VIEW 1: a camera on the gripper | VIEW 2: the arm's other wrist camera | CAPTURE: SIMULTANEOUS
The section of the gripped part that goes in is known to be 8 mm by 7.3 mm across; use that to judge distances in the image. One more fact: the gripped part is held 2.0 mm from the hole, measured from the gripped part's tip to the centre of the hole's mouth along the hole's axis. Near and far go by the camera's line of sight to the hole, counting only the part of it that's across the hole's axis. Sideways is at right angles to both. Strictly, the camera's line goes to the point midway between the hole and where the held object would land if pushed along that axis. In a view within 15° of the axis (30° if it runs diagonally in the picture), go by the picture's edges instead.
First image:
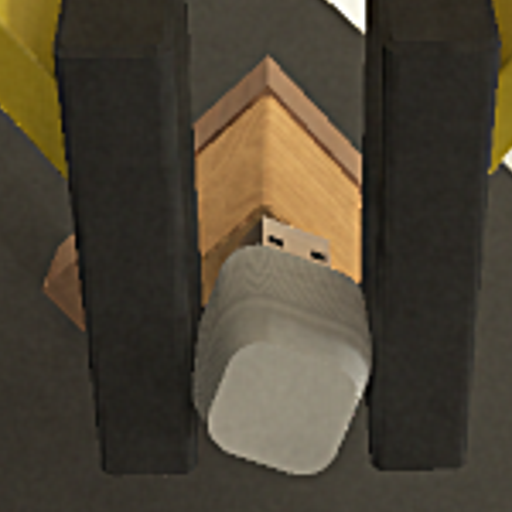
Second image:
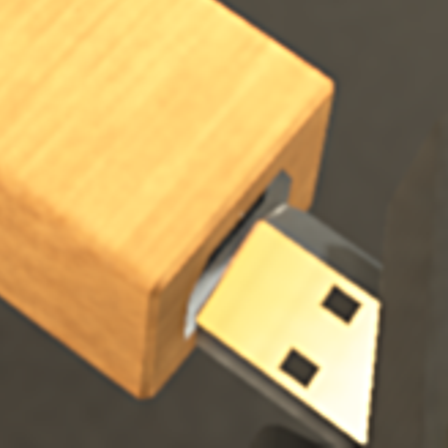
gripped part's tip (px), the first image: [280, 267]
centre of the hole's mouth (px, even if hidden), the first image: [264, 319]
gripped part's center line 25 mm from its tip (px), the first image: [282, 385]
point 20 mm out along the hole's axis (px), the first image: [263, 415]
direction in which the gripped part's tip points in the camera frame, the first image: [-0.01, -0.32, 0.95]
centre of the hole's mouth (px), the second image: [241, 245]
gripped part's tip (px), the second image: [241, 271]
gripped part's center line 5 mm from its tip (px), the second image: [322, 329]
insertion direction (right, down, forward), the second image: [-0.82, -0.51, 0.25]
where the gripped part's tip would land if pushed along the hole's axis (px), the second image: [210, 249]
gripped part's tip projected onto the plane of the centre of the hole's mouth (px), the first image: [280, 260]

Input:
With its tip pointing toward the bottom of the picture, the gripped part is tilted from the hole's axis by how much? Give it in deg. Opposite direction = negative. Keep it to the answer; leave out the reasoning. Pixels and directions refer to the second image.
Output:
0

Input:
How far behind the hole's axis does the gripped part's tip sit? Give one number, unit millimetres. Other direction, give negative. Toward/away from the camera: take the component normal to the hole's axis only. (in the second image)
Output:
-5

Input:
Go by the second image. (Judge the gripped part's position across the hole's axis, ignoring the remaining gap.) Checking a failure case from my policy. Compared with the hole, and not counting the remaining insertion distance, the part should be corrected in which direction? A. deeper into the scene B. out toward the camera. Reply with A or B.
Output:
A

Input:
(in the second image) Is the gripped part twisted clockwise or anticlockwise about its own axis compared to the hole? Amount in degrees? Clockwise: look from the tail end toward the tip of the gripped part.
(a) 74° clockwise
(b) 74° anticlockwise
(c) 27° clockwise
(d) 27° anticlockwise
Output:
d

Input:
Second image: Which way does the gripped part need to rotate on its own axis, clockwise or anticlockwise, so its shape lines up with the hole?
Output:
clockwise

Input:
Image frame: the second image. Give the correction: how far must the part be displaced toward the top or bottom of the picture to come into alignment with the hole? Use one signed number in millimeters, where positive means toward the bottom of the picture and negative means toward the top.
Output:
-1 mm
